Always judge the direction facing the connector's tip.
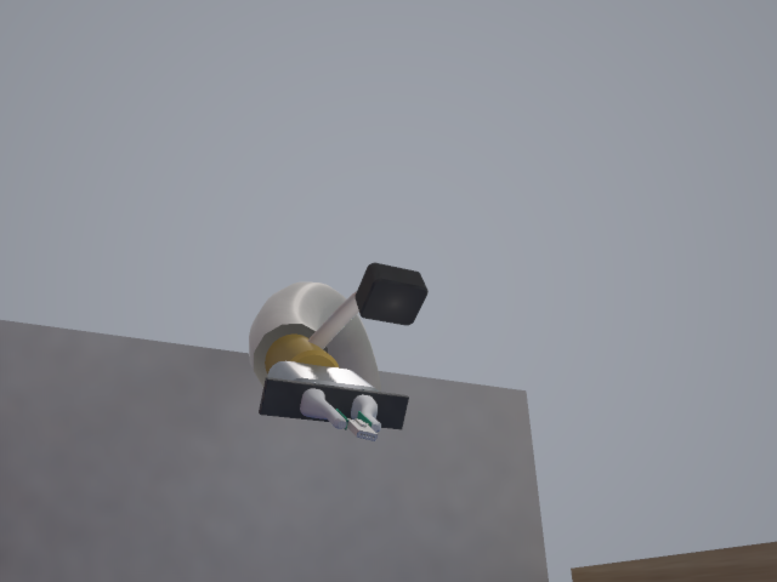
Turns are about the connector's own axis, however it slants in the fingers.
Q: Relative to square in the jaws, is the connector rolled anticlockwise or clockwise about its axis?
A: clockwise
